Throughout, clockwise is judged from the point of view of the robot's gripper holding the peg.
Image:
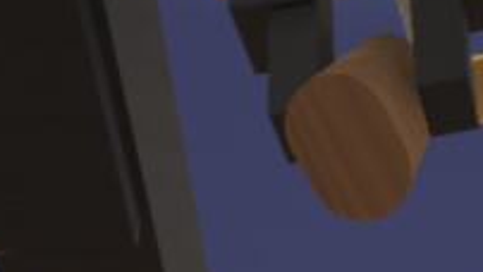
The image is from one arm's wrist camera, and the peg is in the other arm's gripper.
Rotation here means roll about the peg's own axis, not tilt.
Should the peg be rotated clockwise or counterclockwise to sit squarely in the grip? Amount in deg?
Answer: Counterclockwise, 17°
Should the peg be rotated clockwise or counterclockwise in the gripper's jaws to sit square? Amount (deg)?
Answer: Counterclockwise, 17°
